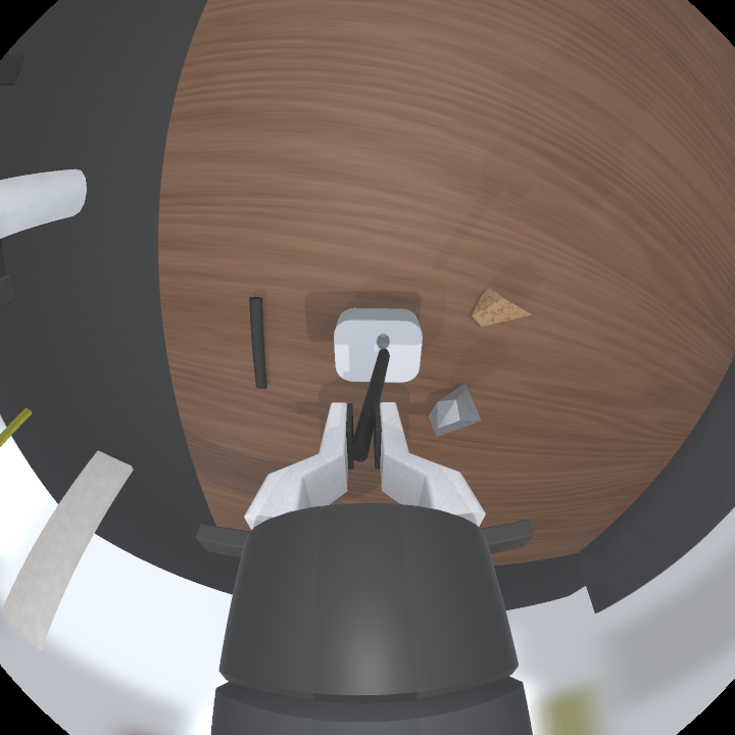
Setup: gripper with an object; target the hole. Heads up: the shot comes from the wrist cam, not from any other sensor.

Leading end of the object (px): x=383, y=356
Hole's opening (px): x=383, y=341
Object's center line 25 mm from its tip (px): x=377, y=379
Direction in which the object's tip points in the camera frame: [0.15, -0.49, 0.86]
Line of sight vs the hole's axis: 26°
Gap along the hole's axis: 21.4 mm
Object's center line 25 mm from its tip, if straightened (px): x=384, y=380
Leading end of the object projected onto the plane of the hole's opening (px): x=383, y=339
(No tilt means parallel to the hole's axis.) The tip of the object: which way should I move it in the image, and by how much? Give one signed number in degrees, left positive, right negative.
8°
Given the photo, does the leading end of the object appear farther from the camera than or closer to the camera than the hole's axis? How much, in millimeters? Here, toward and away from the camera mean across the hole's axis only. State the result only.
1.3 mm closer
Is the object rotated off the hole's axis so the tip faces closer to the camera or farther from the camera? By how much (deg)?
0°
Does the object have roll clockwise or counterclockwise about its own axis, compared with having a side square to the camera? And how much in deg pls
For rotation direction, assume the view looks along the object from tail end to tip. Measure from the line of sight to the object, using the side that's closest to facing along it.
11° counterclockwise
